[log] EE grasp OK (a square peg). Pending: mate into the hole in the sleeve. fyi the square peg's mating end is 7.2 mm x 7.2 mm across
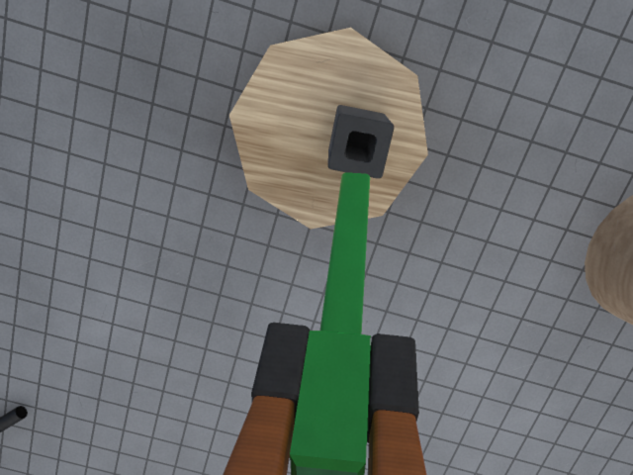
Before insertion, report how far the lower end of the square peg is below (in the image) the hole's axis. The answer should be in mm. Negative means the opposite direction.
7

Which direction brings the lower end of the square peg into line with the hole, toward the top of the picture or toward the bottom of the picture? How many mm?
7 mm up

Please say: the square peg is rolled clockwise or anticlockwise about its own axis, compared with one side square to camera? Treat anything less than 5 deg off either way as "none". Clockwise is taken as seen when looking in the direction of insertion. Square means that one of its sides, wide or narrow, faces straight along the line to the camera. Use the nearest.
none

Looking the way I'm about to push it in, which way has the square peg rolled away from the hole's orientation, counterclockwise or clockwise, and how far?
Counterclockwise, 10°.

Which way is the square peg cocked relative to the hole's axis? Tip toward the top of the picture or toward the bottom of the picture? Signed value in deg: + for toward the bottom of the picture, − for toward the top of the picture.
-18

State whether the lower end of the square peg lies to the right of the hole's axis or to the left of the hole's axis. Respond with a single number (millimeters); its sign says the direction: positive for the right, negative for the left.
-2

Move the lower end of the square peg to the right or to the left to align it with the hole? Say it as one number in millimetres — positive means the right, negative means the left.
2

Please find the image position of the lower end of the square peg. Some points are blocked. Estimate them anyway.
(355,184)

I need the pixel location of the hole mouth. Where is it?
(360,147)

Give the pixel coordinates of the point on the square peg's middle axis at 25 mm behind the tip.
(349,246)

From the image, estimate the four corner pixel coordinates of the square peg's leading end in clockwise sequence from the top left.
(343,173), (368,174), (367,195), (342,194)

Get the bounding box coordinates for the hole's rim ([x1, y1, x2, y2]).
[343, 130, 377, 163]

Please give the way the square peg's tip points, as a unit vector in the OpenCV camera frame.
[0.11, -0.62, 0.78]

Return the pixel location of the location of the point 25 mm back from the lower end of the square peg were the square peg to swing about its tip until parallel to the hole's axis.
(360,213)

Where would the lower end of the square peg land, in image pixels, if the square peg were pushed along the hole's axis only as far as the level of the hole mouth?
(353,173)
